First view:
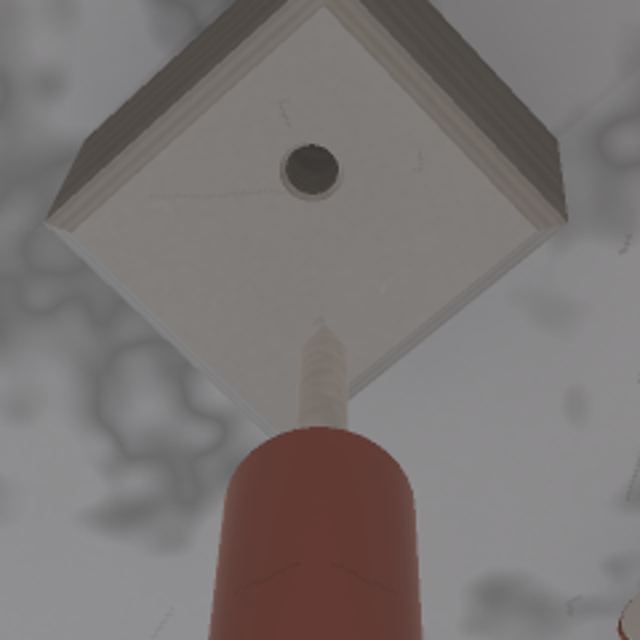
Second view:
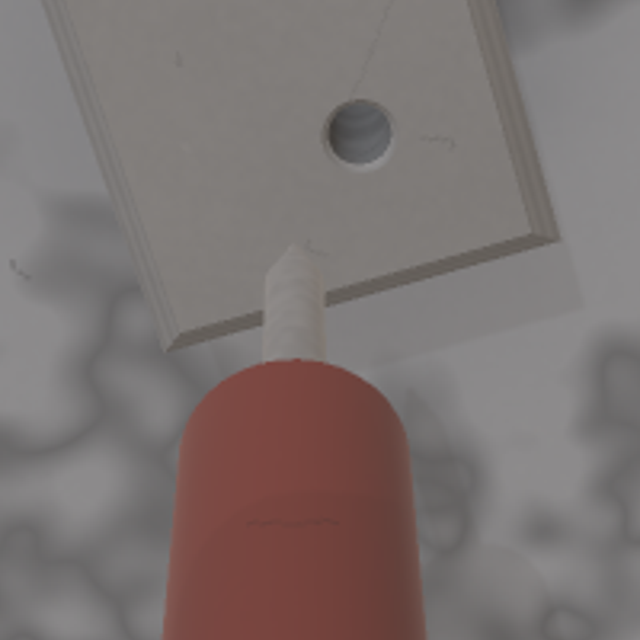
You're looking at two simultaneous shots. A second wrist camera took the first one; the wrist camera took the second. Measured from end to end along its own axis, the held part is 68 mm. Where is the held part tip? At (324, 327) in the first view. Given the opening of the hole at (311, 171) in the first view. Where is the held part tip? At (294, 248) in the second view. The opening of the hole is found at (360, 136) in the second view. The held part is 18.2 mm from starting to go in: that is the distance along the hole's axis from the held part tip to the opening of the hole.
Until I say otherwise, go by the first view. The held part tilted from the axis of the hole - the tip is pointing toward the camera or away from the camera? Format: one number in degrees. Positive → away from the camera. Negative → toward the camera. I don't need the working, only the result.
1.0
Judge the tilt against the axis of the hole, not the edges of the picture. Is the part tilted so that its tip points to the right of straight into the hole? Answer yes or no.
no
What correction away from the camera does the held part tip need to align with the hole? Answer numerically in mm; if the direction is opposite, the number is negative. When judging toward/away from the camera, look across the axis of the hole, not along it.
-3
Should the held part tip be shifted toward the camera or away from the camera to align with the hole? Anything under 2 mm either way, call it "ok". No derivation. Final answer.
toward
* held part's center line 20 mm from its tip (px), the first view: (320, 479)
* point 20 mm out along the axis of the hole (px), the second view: (374, 256)
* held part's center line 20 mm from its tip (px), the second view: (294, 426)
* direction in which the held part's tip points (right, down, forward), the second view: [0.00, -0.42, 0.91]
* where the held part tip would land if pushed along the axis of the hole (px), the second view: (290, 140)
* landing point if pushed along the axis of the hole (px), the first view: (340, 219)
